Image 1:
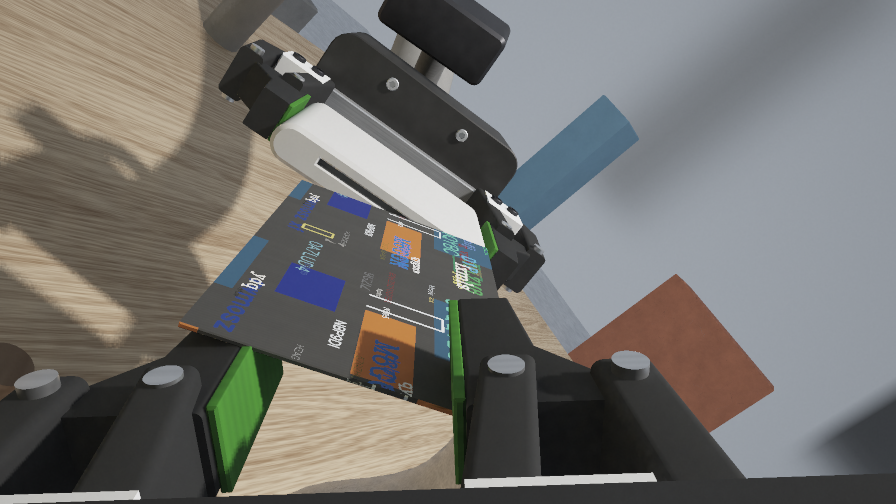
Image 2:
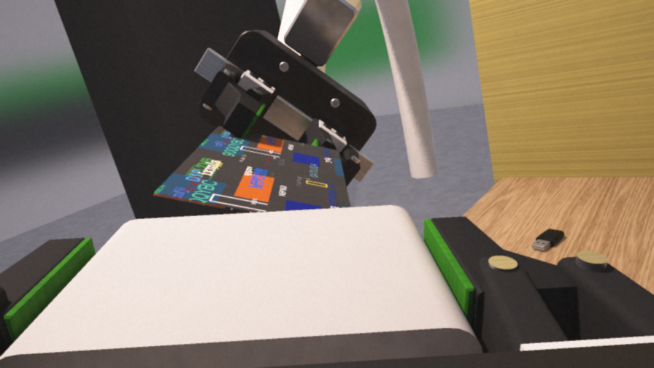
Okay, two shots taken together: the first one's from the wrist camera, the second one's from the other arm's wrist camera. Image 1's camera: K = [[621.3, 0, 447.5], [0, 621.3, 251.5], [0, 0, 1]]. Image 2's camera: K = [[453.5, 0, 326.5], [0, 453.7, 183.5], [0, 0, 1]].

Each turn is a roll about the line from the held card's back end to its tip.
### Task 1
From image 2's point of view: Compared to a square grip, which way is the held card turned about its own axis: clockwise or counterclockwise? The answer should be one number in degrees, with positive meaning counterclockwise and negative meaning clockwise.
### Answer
23
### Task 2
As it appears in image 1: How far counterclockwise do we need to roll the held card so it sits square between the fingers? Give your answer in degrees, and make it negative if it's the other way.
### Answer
23
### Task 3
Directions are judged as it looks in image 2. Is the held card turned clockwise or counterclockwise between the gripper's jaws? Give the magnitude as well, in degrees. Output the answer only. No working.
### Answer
counterclockwise, 23°
